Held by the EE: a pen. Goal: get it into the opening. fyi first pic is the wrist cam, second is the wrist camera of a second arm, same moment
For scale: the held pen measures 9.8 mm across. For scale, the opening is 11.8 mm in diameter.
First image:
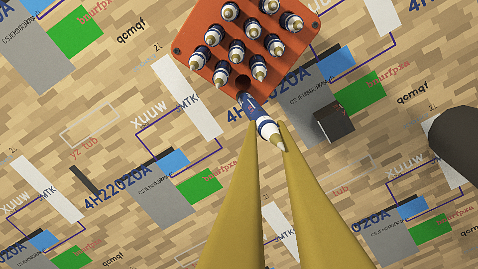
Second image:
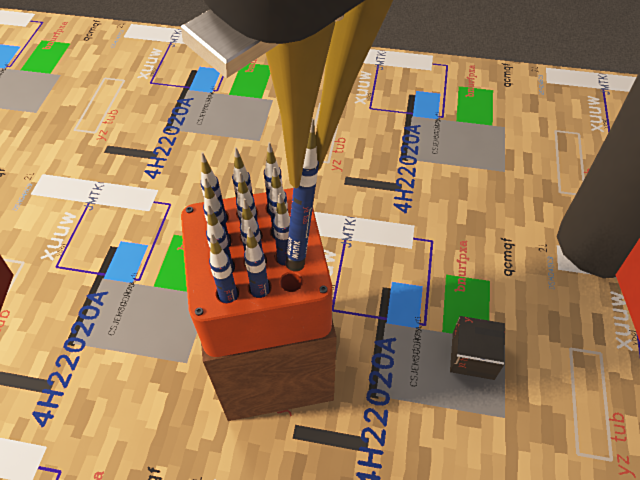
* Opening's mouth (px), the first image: [243, 82]
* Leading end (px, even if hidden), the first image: [242, 96]
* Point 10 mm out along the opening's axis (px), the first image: [243, 86]
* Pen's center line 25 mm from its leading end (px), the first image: [250, 107]
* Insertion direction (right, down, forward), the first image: [0.00, -0.38, 0.92]
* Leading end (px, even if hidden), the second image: [294, 265]
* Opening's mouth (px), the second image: [291, 281]
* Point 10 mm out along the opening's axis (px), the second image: [290, 272]
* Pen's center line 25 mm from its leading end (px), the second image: [299, 231]
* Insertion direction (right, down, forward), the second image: [0.01, 0.57, 0.82]
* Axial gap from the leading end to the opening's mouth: 21 mm
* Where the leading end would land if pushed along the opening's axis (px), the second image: [296, 286]
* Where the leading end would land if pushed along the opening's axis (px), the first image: [242, 88]

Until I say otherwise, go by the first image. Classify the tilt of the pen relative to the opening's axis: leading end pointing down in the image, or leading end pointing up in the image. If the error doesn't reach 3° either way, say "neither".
neither

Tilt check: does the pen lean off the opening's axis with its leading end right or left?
Left

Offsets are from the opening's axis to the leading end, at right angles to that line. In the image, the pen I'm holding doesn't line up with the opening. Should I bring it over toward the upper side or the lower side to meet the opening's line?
upper

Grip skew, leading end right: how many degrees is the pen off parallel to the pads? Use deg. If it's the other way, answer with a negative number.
-11
